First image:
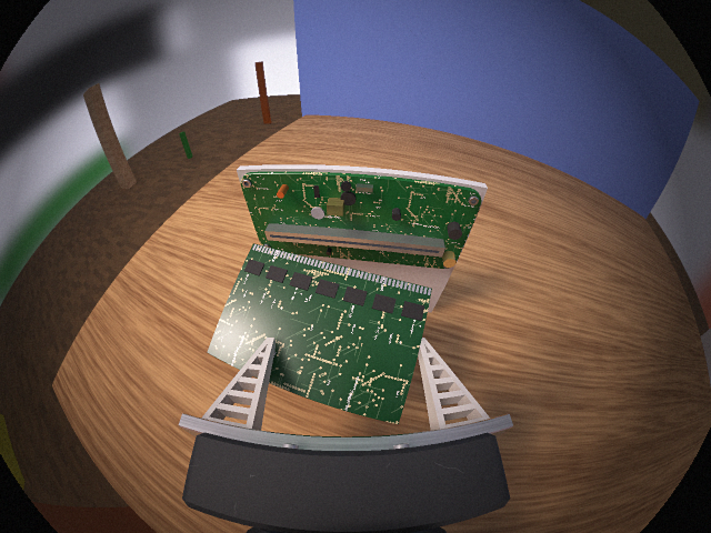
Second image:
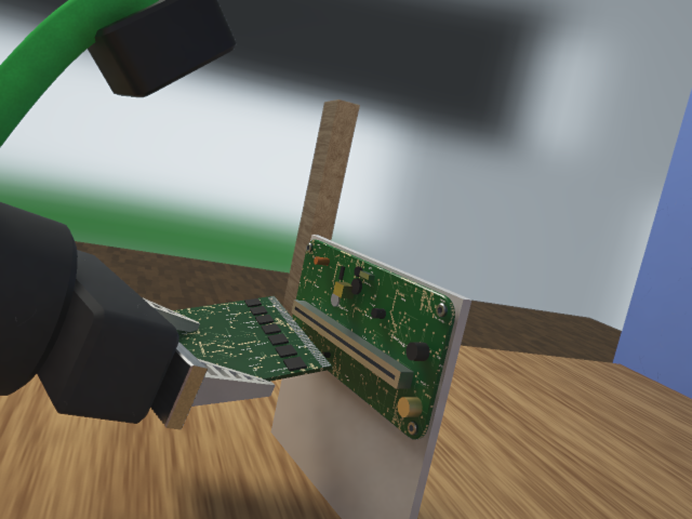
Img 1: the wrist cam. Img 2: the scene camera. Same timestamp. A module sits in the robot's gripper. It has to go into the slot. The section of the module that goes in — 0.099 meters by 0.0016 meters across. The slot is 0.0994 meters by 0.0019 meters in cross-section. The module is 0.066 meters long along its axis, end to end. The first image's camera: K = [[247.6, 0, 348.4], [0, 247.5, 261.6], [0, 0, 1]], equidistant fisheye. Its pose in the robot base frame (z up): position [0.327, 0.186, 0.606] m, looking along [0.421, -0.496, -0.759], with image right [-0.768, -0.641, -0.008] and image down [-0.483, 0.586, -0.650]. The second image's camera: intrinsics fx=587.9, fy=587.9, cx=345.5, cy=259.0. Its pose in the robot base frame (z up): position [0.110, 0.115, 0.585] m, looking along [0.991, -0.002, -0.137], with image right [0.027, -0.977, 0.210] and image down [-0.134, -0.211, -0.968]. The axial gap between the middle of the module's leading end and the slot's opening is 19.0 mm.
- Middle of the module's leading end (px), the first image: (335,264)
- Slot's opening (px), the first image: (352,243)
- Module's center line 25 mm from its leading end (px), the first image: (319,310)
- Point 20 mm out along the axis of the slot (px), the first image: (346,270)
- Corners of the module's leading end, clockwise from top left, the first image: (257,244), (427,286), (426,287), (258,245)
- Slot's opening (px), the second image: (337,337)
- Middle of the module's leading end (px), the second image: (298,326)
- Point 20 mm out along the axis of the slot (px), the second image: (301,336)
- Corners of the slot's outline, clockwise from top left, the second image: (296,307), (392,373), (391,378), (296,310)
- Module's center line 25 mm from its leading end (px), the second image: (247,335)
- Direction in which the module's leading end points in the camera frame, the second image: [0.94, -0.12, 0.33]
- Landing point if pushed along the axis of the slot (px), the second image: (332,328)
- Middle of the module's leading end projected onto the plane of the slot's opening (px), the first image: (341,238)
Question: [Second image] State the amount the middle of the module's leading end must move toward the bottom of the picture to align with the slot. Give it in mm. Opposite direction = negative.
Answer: 4.4
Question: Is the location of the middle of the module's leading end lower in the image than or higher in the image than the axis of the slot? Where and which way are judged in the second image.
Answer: Higher
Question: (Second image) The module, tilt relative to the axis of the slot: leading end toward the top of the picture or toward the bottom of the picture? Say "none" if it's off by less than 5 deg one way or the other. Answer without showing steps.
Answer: Up
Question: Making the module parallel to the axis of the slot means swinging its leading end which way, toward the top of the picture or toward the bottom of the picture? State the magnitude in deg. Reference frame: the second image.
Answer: 12 deg down
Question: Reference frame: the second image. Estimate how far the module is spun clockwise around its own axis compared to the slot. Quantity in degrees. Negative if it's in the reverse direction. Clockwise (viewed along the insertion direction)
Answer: 0
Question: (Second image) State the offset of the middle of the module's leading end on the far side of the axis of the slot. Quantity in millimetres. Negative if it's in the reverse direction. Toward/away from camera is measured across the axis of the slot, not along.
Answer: 4.9
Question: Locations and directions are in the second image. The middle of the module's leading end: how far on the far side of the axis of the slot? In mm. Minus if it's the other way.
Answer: 4.9
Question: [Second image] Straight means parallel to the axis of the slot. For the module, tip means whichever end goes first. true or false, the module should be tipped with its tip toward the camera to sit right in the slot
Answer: false
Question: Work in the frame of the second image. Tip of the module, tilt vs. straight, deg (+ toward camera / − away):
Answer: 14°
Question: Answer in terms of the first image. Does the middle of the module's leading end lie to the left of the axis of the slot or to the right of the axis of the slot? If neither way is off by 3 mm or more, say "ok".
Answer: Left
